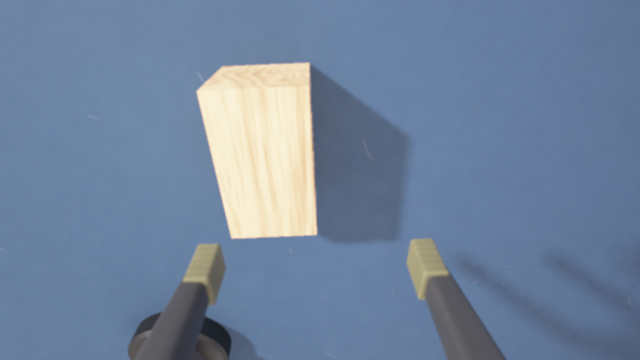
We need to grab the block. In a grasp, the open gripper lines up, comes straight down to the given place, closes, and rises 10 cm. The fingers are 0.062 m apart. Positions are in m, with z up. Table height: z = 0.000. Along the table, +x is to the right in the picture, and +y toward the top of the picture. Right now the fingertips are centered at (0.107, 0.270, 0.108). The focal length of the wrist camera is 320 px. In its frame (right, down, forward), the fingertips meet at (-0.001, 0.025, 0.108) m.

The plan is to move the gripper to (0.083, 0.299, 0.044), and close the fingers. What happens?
It's held firmly, and lifts cleanly.

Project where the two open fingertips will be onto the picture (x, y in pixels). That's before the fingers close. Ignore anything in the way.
(191, 107) and (327, 105)

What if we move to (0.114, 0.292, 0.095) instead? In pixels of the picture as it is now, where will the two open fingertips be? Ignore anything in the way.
(244, 180) and (429, 176)

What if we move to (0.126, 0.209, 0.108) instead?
(289, 356) and (430, 352)
